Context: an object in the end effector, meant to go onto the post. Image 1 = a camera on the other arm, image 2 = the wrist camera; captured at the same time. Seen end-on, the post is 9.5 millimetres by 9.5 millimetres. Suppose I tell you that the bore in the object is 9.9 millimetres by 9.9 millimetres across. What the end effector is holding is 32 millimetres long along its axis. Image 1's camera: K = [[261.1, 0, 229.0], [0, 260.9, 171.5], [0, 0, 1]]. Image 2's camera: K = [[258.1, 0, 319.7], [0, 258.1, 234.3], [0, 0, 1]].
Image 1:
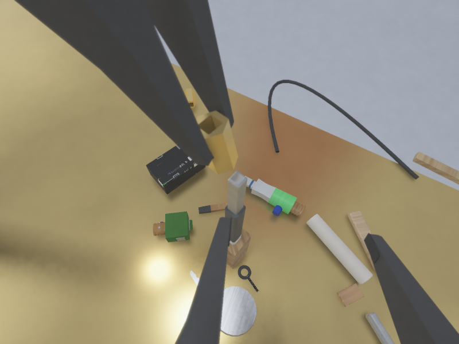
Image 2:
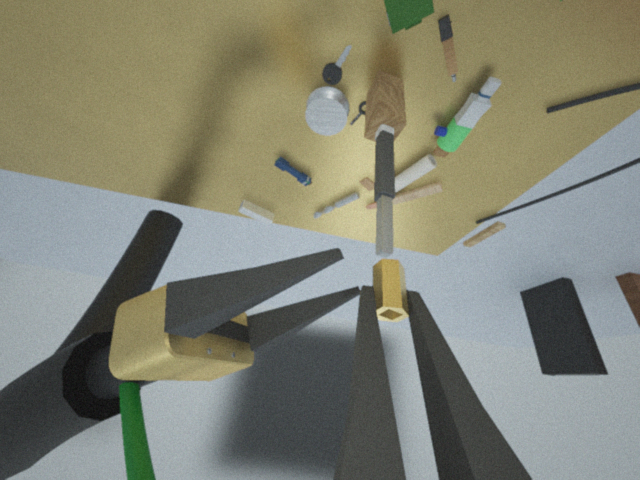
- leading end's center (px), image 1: [222, 161]
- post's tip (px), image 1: [237, 178]
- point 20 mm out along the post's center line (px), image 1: [239, 161]
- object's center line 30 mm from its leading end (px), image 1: [210, 127]
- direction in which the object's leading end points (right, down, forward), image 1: [0.18, 0.54, 0.82]
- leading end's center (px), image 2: [388, 266]
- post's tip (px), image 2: [384, 255]
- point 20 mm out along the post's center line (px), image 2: [384, 282]
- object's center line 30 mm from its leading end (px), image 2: [390, 310]
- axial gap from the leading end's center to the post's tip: 13.5 mm
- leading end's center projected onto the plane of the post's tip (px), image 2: [388, 248]
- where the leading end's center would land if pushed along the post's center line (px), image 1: [222, 172]

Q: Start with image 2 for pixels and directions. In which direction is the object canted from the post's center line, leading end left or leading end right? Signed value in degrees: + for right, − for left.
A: -2

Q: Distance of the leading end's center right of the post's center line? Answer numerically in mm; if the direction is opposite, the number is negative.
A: 2.5

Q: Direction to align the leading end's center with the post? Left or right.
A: left

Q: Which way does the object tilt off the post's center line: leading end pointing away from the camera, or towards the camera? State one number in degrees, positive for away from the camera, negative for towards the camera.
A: 12

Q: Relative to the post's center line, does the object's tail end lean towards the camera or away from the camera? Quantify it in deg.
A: towards, 12 deg

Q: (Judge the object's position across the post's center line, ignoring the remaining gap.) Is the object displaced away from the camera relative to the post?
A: No

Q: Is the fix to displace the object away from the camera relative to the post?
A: Yes

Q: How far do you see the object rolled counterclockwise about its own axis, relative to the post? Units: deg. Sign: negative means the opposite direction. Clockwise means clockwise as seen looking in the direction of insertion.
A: -6

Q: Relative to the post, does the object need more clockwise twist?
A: No.
